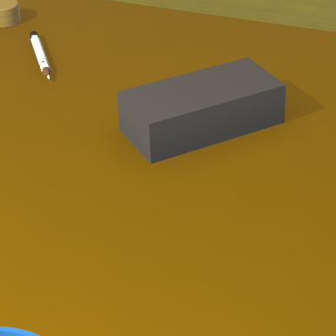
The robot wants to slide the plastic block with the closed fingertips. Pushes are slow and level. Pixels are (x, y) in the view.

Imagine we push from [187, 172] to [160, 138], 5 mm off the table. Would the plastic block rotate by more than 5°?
Yes
